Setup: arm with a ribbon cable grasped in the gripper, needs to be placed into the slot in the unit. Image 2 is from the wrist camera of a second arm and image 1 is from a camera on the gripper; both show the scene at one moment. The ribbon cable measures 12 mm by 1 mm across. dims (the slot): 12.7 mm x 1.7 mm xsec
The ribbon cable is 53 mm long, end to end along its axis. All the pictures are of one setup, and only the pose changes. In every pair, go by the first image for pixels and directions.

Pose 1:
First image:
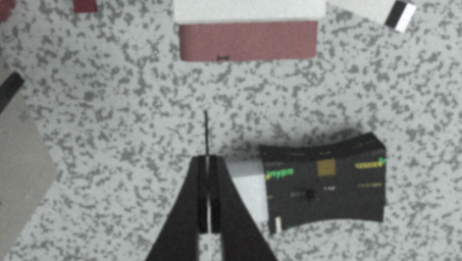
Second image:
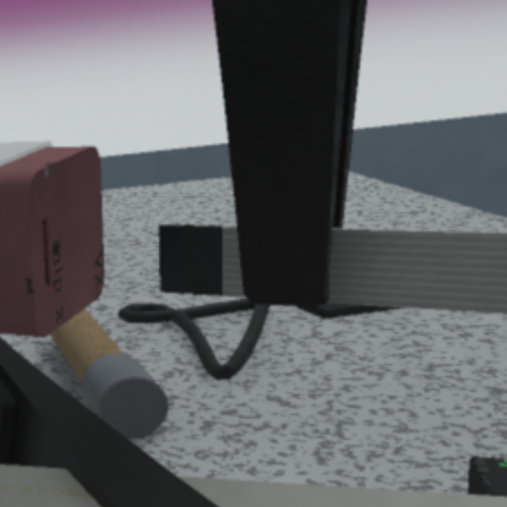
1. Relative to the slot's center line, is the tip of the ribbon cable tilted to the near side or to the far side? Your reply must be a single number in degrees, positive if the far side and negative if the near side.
0

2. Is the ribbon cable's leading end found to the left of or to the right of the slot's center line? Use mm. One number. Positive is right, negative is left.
0

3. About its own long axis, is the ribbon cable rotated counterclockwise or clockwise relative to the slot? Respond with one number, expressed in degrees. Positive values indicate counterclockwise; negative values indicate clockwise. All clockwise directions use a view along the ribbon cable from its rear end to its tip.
0

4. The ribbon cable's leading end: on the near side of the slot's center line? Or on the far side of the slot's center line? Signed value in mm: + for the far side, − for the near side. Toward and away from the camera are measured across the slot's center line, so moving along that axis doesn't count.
0
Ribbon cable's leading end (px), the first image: [206, 117]

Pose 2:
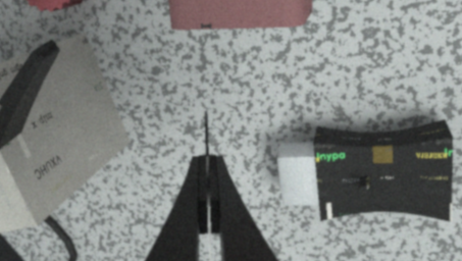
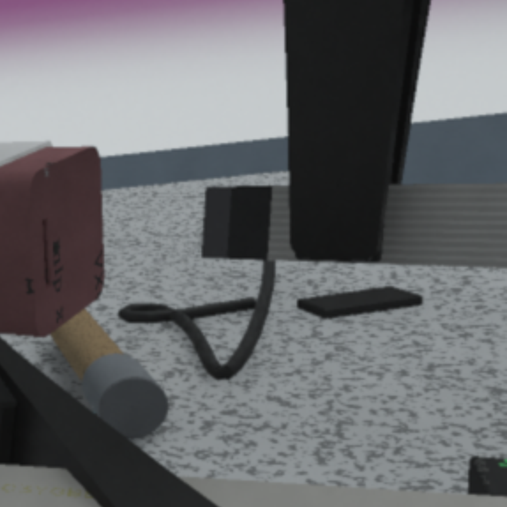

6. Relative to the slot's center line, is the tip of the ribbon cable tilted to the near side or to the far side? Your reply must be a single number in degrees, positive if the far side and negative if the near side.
0

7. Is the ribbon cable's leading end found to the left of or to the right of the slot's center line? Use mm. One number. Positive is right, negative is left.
-2

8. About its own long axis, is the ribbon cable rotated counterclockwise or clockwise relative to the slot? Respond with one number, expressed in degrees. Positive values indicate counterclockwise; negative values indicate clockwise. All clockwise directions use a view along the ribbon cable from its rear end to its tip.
-17

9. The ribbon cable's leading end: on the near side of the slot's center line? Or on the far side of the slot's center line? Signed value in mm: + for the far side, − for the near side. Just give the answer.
-6
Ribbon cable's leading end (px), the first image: [206, 117]

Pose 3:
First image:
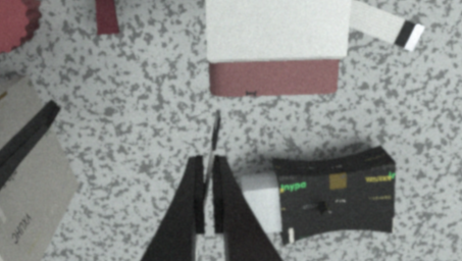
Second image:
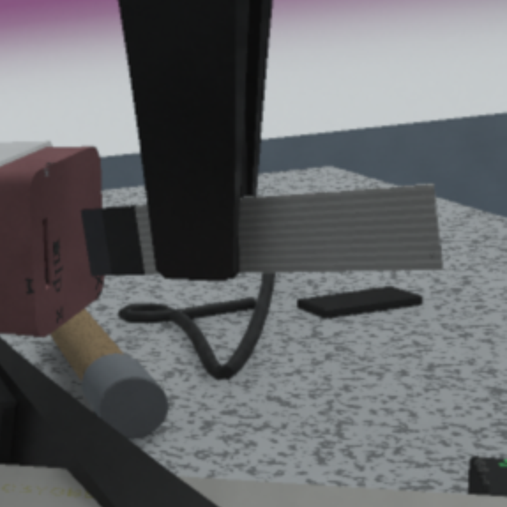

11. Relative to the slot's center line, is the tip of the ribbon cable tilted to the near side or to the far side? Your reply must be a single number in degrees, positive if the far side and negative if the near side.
8

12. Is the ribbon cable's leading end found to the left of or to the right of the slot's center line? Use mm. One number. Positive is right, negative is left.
-4

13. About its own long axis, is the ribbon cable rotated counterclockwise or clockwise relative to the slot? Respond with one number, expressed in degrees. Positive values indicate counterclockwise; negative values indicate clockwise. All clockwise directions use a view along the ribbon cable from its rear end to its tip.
0

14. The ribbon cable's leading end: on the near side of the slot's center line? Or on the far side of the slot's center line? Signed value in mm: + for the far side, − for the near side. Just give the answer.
-4
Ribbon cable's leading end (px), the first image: [218, 113]

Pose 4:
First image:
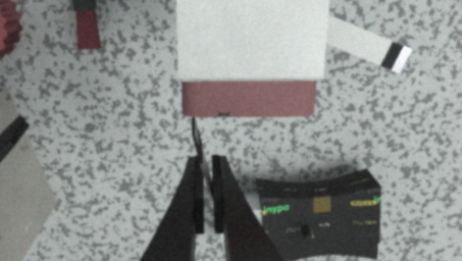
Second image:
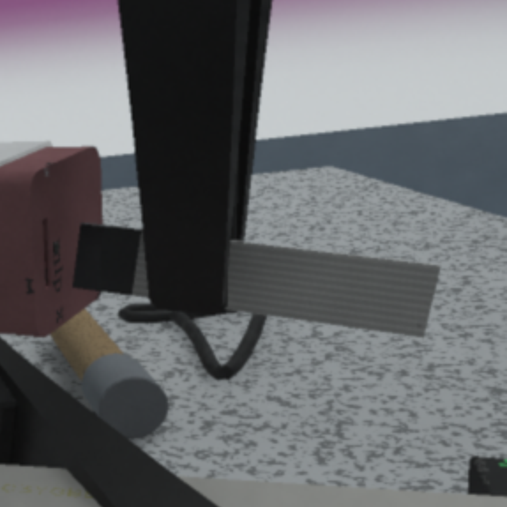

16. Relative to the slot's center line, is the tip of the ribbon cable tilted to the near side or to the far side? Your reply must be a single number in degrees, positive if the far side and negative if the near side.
-9

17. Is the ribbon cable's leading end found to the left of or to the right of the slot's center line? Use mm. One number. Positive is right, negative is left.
-4

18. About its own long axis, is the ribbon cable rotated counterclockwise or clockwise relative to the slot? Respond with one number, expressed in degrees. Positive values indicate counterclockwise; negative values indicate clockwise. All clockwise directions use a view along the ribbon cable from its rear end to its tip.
0

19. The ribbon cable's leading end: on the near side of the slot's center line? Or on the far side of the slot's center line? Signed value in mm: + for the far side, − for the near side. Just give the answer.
-1
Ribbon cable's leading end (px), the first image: [193, 124]
